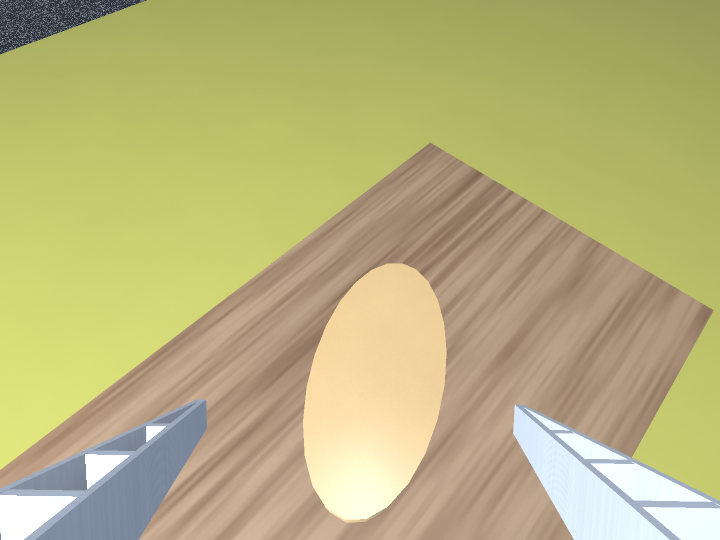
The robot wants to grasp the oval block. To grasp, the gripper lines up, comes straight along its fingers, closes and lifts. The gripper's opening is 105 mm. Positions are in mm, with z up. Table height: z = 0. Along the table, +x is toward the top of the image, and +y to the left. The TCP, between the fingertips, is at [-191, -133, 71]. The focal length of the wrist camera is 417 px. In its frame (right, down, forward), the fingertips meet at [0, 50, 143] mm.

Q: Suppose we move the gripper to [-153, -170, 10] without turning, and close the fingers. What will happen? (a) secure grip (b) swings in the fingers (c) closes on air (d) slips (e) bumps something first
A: e

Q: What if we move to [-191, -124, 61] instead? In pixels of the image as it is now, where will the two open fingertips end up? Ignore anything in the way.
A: [189, 421] and [479, 426]

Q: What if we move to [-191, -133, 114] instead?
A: [156, 369] and [566, 376]

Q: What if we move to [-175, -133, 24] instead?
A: [244, 404] and [474, 408]

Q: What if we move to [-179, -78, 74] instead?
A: [54, 376] and [351, 381]

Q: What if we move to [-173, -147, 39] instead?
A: [269, 390] and [512, 394]

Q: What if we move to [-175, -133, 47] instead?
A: [232, 390] and [487, 394]

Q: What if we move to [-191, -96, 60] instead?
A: [114, 422] and [402, 426]
